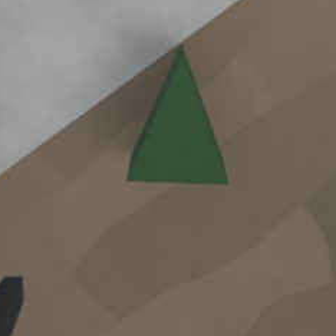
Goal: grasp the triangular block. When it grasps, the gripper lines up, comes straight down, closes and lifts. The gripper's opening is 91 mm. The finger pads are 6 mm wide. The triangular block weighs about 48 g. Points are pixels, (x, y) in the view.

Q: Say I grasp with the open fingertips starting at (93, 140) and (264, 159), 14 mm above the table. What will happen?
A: It's held firmly, and lifts cleanly.
